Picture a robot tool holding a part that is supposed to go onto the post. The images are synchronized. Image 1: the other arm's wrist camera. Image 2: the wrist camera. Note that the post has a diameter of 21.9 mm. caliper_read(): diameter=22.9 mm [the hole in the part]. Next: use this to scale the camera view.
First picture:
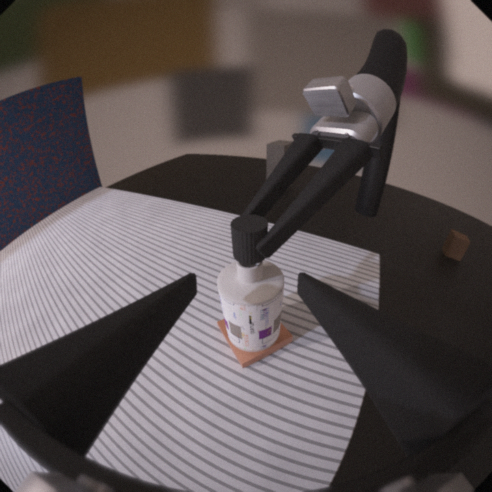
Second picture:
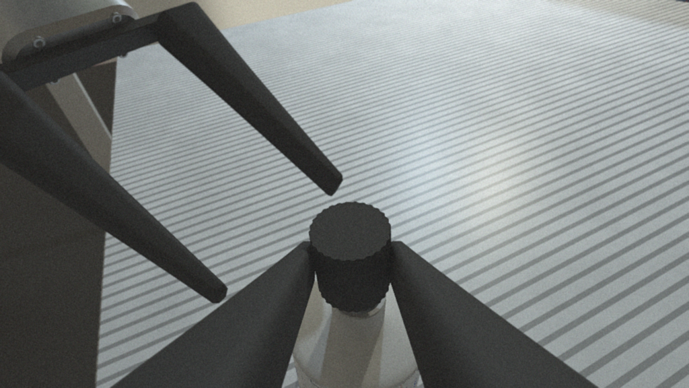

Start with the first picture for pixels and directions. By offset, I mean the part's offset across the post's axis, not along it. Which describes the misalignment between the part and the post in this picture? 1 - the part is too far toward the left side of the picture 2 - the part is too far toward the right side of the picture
2
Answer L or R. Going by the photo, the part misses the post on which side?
R
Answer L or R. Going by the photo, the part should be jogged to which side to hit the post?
L
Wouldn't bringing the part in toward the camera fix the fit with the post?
No
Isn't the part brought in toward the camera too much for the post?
Yes
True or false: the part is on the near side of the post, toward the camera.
True
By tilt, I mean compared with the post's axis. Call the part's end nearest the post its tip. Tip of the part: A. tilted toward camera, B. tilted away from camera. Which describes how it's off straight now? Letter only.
B
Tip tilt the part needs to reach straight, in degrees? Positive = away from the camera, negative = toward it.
-2°
